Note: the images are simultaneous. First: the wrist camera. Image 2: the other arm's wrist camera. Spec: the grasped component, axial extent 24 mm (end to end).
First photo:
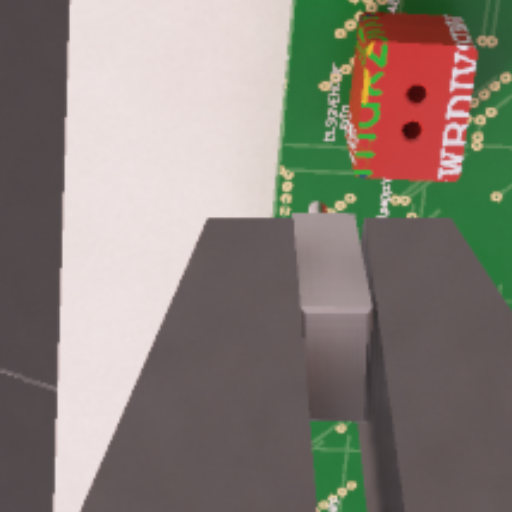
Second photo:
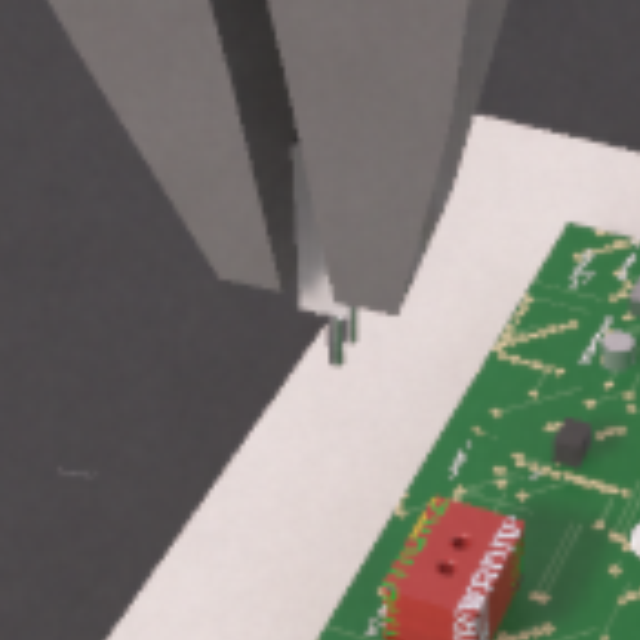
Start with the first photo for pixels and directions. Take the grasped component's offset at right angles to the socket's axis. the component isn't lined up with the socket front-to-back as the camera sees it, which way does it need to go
back, away from the camera

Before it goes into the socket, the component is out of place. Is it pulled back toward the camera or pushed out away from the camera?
Pulled back

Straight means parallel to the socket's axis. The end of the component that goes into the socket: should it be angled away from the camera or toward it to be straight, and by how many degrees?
Toward the camera, 6.4°

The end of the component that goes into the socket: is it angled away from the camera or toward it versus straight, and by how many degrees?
Away from the camera, 6.4°

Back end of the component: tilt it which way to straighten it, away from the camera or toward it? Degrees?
Away from the camera, 6.4°

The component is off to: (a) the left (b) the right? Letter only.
a

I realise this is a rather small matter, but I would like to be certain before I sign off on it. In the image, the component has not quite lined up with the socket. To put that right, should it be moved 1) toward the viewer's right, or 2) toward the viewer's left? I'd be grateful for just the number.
1
